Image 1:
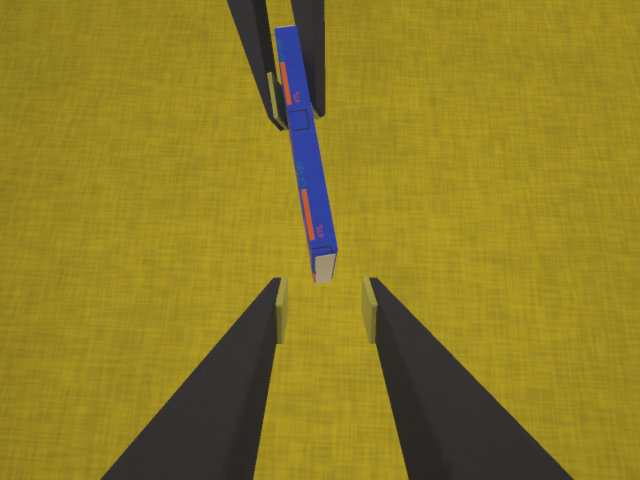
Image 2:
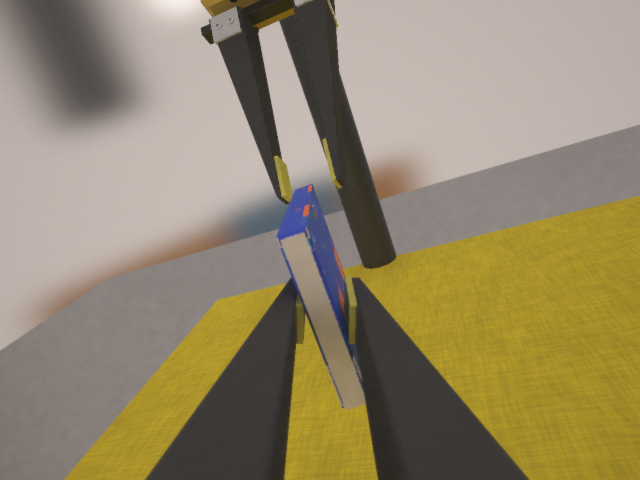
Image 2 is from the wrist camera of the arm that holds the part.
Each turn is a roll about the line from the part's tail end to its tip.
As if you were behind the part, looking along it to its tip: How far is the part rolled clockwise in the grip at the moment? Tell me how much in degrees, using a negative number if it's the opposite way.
-19

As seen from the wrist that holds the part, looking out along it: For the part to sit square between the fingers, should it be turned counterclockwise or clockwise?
clockwise

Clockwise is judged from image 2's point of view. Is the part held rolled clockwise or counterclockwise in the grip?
counterclockwise
